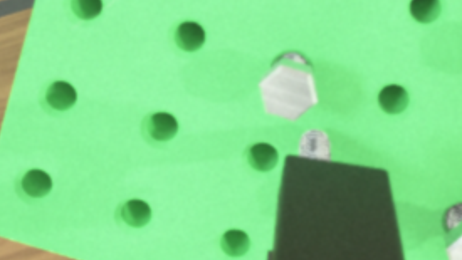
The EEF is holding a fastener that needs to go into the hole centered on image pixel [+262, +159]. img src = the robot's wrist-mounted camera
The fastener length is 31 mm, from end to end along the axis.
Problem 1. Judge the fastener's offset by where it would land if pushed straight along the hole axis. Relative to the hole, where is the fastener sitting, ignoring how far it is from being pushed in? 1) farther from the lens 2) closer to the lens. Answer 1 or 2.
2

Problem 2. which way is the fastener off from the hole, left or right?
right

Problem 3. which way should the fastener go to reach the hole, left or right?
left

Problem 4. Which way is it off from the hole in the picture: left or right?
Right
